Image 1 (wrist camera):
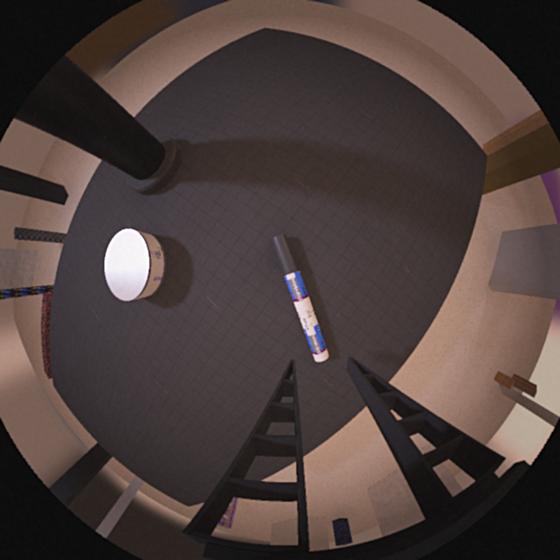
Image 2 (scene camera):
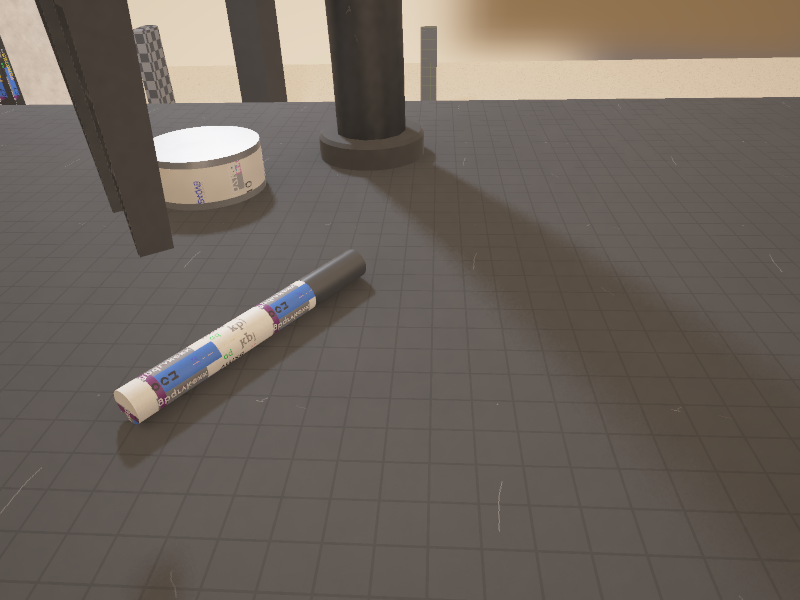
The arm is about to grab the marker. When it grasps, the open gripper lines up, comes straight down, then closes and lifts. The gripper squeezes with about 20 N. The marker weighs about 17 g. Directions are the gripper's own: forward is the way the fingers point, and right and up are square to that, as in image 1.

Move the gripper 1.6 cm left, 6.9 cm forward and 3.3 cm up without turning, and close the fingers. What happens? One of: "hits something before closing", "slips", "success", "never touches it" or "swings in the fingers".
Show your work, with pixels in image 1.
Open fingertips: [276, 306] and [315, 306]
Their height above the table: 0.4 cm
Way in: clear.
The fingers overlap it by 1.2 cm from their tips.
Width at the pads: 1.9 cm
Once gripped, the pads press on it about 5° from head-on.
Weight: about 17 g
Center of mass: [301, 300], 0.8 cm horizontally from the middle of where it's gripped
The pads can hold that.
Answer: success
